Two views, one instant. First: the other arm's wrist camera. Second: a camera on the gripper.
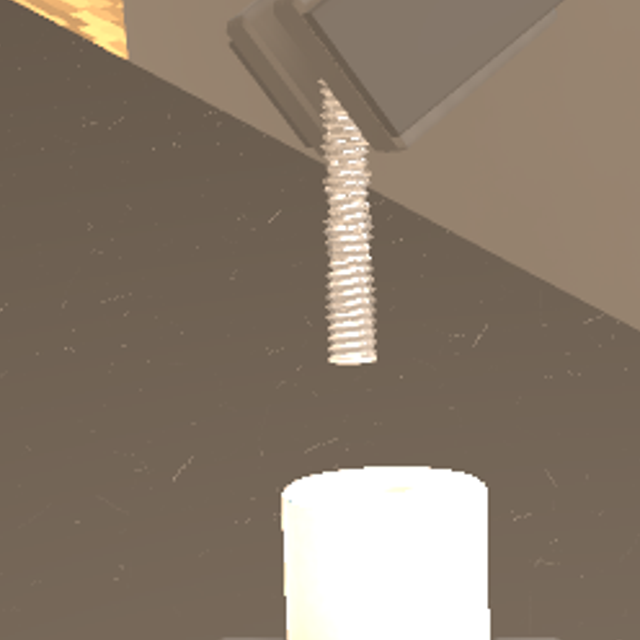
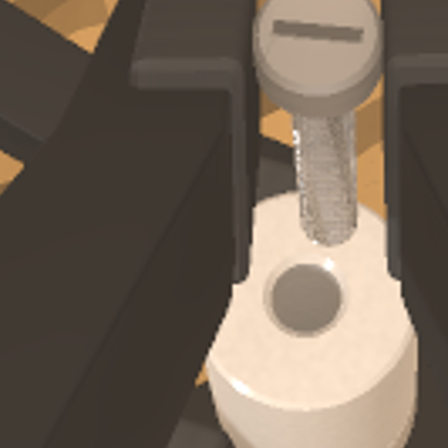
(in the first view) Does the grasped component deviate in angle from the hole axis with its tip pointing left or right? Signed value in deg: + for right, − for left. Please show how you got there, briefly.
Tip at [352, 361]
10 mm back along its center line: [349, 234]
If it were straight, that would be at [348, 234]
The difference has a component of 0.1 px right
At about 12.75 px/mm, that's 0.1 / 12.75 = 0.0 mm
Its back end leans asin(0.0 / 10) = 0° that way
So: 0
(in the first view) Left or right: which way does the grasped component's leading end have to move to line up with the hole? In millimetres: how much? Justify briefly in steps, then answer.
Tip at [352, 361], hole at [384, 485]
Gap along the axis ≈ 9.8 mm
Pushed straight in, it lands at [356, 483]
Its miss has a component of 27.4 px left
Scale that way ≈ 12.52 px/mm
Offset = 27.4 / 12.52 = 2.2 mm
So: Right, 2.2 mm
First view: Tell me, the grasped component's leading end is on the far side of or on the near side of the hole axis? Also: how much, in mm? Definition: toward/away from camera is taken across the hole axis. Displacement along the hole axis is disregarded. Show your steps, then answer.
The first view: tip at [352, 361], hole at [384, 485]
The second view: tip at [329, 220], hole at [306, 294]
Let g be the gap along the axis, d the offset away from the first view's camera, and s the offset to the right in the first view
s ≈ -2.2 mm
In the first view it looks 9.9 mm out along the axis: 0.98 g + 0.2 d = 9.9
In the second view it looks 2.1 mm across the axis (right is positive): 0.9 d - 0.43 s = 2.1
Solving: g = 9.8 mm, d = 1.3 mm
So: Far side, 1.3 mm
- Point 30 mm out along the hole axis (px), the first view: [373, 100]
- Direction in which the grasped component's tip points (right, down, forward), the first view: [0.02, 0.99, 0.14]
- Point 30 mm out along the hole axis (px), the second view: [287, 118]
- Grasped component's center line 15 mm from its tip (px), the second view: [323, 129]
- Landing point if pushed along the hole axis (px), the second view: [333, 272]
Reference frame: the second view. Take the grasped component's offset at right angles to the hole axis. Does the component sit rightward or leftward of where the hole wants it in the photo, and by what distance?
Rightward, 2.1 mm
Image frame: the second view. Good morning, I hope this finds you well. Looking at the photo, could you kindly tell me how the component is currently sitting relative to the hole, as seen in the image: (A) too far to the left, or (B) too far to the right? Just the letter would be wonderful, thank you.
B
